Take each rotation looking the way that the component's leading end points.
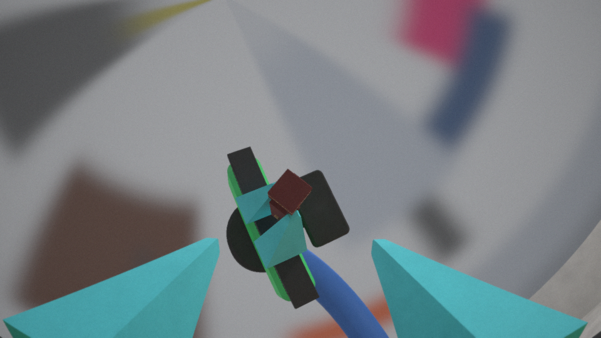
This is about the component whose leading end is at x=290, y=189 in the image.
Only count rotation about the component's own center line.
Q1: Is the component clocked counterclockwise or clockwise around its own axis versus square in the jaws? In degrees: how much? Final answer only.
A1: Clockwise, 27 degrees

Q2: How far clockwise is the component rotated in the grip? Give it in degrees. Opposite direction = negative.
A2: 27
